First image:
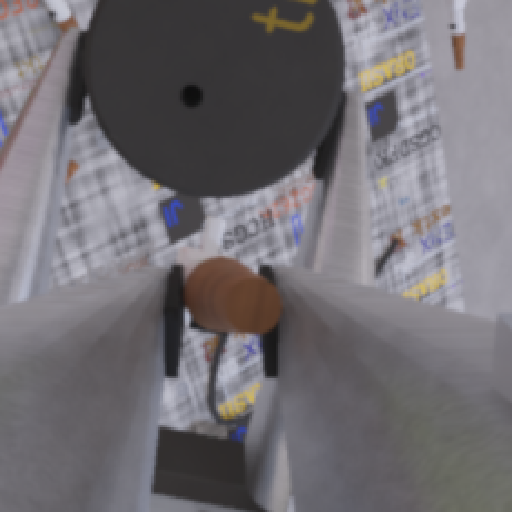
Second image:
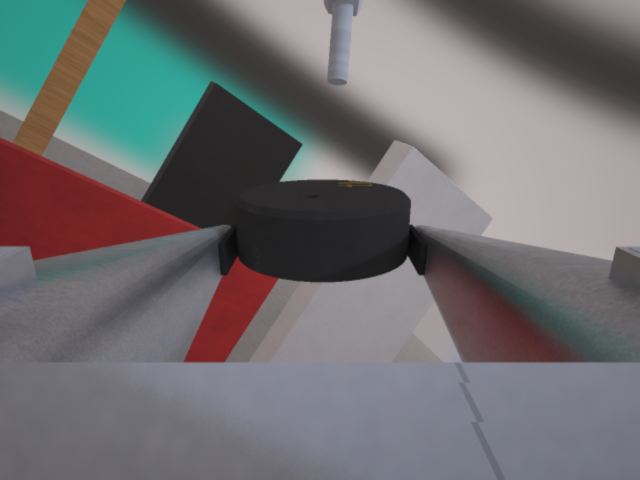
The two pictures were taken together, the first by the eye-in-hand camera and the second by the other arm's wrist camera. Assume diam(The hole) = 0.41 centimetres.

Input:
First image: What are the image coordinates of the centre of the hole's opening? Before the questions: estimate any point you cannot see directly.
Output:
(191, 96)
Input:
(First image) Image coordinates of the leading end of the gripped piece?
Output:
(187, 281)
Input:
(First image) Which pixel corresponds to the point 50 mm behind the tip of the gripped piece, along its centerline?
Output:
(234, 299)
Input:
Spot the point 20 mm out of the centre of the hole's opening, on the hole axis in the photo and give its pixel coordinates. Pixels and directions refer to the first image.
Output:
(187, 109)
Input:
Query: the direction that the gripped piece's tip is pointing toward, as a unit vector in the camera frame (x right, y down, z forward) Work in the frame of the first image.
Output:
[-0.14, -0.08, 0.99]
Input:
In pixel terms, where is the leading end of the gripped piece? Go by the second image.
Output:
(337, 81)
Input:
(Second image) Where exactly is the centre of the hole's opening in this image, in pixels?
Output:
(310, 196)
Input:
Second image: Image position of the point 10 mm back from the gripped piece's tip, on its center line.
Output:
(341, 24)
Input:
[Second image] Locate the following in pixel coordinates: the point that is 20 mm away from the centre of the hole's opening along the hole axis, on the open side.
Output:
(310, 114)
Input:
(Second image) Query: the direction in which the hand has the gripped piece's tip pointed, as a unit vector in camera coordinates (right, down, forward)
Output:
[-0.08, 1.00, 0.03]
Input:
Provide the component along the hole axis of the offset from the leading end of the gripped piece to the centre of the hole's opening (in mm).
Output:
26 mm
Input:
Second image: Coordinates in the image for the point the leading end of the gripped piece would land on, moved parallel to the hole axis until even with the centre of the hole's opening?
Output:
(335, 222)
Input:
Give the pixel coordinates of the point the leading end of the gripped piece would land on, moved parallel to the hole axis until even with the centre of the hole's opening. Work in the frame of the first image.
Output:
(192, 241)
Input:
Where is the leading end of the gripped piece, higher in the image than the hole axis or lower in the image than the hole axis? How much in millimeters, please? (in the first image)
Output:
lower, 26 mm
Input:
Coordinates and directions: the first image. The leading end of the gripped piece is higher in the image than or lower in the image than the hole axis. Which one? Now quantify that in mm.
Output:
lower, 26 mm
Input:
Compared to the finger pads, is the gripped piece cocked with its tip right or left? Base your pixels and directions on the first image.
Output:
left
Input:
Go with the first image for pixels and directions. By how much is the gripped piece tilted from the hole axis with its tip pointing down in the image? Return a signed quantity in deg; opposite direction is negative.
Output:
+15
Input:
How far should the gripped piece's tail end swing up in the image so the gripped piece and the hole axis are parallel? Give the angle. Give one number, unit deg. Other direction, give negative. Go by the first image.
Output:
-15
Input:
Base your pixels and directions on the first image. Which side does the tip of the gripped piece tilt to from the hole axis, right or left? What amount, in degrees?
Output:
left, 8°
